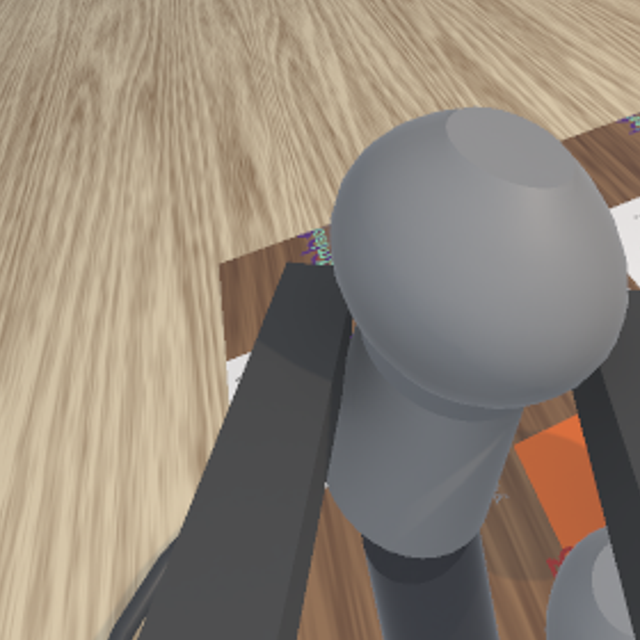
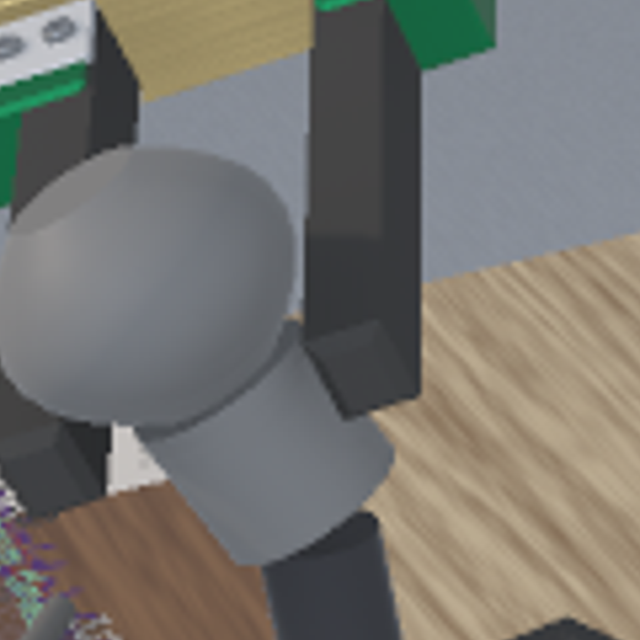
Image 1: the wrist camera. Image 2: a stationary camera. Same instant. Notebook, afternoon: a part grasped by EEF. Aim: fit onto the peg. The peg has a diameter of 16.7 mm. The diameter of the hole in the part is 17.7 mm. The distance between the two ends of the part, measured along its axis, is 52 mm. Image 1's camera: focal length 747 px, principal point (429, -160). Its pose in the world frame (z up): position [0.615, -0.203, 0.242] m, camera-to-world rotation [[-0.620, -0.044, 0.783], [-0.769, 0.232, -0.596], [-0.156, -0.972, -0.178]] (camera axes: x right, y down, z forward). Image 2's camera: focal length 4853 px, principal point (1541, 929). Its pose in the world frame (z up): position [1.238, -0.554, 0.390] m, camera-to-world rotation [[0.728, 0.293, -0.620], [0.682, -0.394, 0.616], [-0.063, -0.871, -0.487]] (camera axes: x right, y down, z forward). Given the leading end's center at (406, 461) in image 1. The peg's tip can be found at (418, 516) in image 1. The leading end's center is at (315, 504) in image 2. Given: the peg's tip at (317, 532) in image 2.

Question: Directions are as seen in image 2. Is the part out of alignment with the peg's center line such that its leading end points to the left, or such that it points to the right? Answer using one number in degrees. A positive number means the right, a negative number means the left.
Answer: 25
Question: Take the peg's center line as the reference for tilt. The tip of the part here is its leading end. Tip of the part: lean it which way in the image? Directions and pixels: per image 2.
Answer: Left
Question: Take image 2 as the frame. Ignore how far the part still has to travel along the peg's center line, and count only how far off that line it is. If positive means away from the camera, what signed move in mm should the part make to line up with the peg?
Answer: +3.7 mm
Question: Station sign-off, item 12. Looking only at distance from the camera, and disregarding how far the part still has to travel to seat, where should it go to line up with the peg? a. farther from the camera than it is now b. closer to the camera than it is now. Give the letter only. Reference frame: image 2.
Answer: a
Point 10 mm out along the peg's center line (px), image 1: (407, 459)
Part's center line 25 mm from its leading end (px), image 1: (454, 315)
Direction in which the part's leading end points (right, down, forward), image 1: [-0.28, 0.95, 0.14]
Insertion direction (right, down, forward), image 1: [0.16, 0.97, 0.18]
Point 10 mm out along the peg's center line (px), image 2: (303, 464)
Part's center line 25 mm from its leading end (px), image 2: (200, 358)
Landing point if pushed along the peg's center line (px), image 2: (322, 542)
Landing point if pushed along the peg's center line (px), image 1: (412, 491)
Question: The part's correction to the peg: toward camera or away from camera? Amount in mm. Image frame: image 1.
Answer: Toward camera, 3.8 mm.
